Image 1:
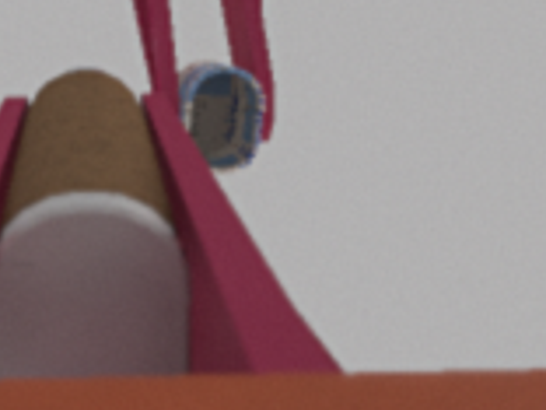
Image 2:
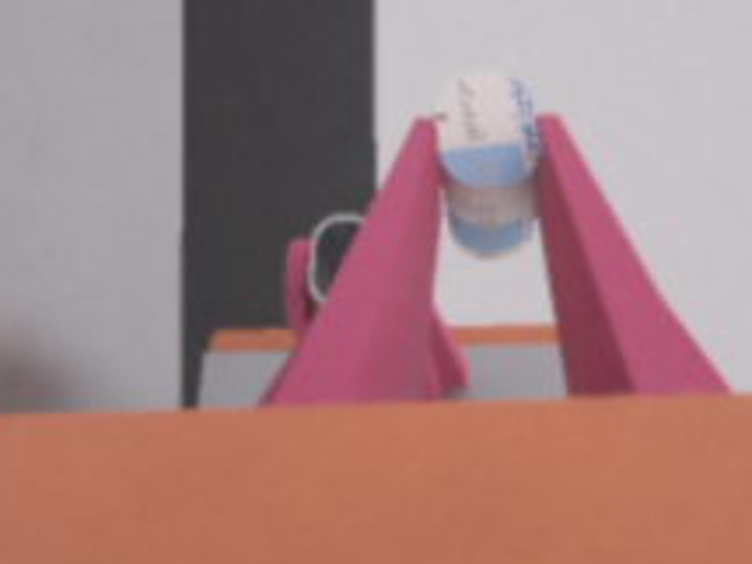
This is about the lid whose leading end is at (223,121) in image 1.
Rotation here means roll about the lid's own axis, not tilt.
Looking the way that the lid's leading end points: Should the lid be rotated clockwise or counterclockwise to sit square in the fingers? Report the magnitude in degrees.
6° clockwise
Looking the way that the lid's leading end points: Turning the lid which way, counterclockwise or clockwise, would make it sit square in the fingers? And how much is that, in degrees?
6° clockwise
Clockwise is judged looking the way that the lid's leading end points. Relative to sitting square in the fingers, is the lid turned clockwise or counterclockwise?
counterclockwise
